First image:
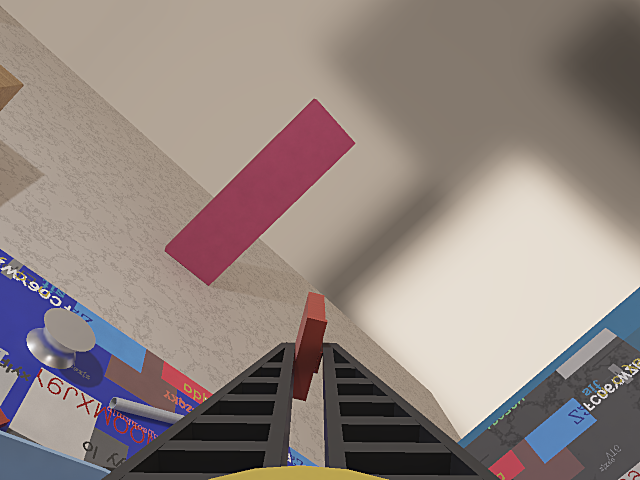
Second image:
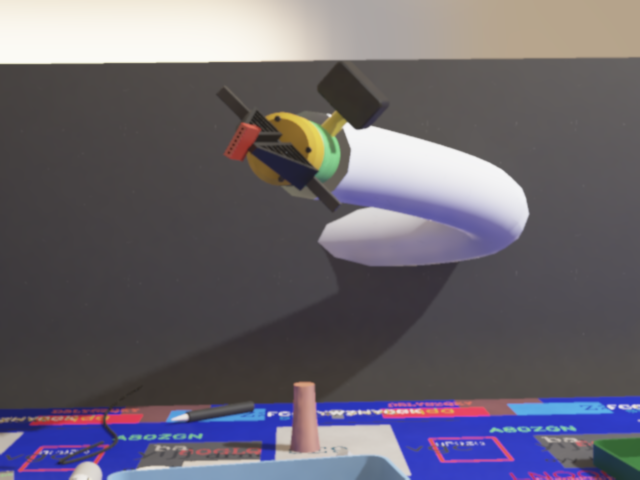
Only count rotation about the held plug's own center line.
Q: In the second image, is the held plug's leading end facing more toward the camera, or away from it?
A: Toward
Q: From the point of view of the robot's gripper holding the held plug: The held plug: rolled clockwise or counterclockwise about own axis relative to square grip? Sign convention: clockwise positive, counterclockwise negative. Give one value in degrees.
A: 13
